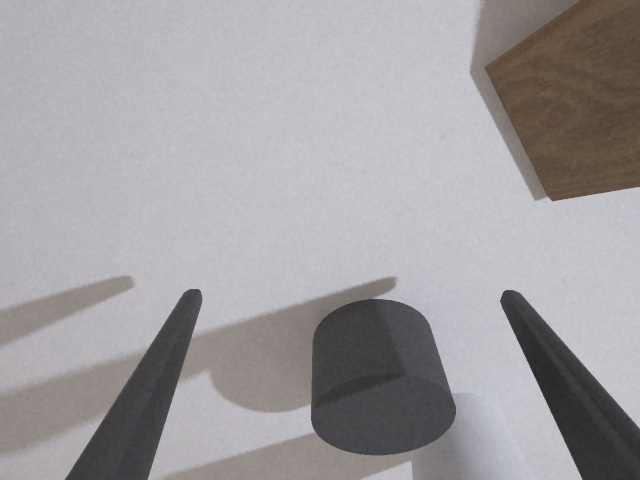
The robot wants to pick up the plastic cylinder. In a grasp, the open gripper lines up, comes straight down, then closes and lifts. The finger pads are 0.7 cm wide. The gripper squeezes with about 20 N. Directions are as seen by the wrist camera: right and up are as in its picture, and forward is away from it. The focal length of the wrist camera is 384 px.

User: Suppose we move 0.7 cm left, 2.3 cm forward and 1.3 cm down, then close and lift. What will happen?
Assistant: A finger catches its edge, and pushes it aside.

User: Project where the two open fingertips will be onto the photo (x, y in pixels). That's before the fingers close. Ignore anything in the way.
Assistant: [201, 321] and [451, 322]

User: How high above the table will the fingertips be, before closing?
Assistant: 1.2 cm
